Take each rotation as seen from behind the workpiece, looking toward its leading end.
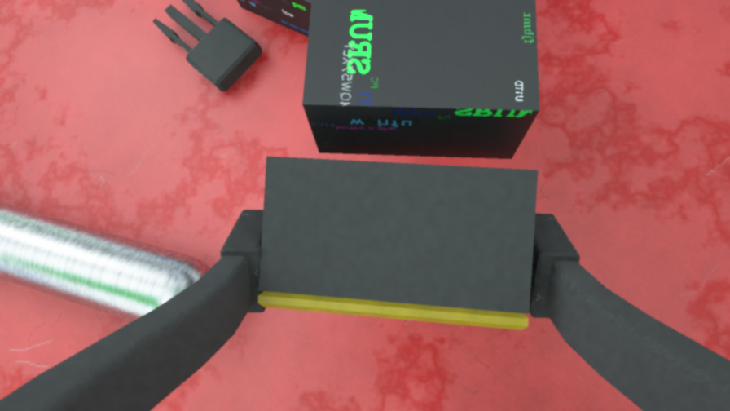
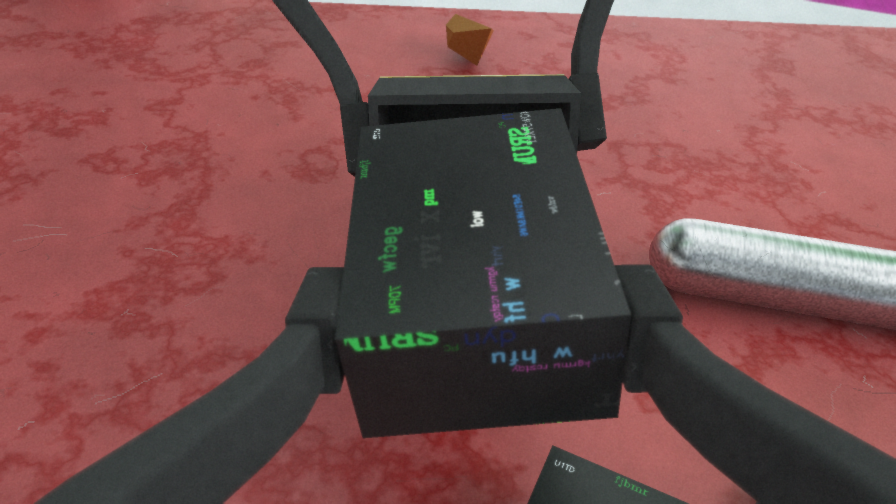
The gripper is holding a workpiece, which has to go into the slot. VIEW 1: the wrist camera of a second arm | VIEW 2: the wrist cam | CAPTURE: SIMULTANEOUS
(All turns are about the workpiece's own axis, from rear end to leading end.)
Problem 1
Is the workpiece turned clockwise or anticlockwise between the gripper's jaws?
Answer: anticlockwise

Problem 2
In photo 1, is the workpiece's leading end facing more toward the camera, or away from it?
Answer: toward

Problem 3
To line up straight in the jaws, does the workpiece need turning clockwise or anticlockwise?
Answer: clockwise
